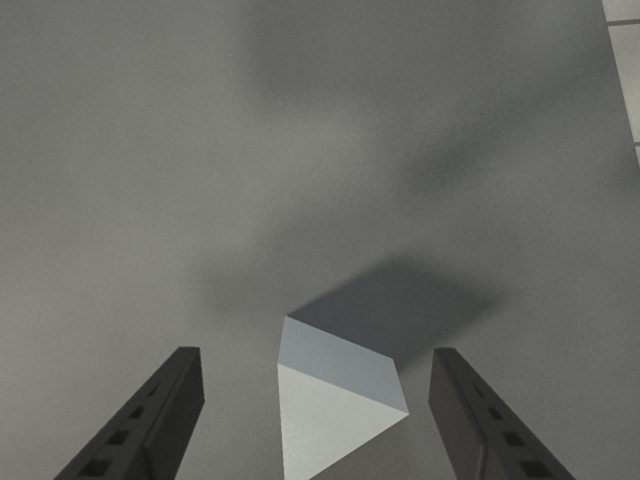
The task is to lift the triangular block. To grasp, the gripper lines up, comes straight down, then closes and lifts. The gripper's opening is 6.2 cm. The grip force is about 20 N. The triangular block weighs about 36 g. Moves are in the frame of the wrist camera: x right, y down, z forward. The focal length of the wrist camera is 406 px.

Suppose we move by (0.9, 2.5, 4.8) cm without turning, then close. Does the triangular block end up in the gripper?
Yes

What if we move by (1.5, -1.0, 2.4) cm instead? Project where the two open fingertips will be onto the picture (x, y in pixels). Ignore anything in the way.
(268, 321) and (455, 322)

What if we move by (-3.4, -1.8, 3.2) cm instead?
(131, 294) and (308, 295)

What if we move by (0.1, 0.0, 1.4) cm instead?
(218, 359) and (421, 360)

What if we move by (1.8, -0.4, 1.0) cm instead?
(273, 349) and (481, 350)
